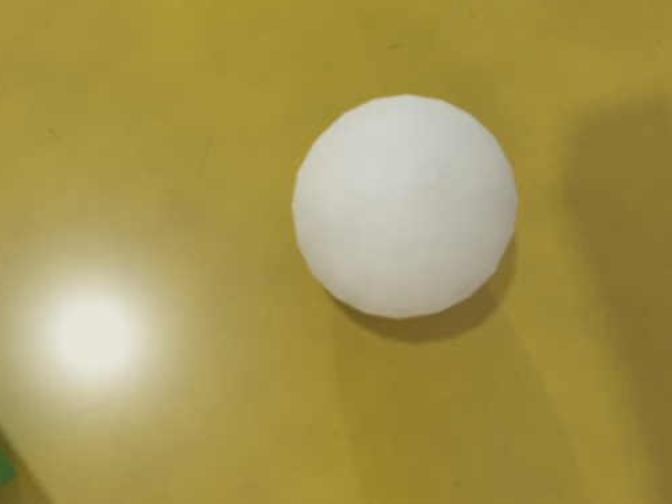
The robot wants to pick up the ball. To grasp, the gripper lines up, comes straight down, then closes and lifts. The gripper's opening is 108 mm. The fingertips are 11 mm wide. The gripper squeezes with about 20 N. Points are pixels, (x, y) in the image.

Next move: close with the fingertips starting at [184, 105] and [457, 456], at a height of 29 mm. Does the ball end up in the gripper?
No
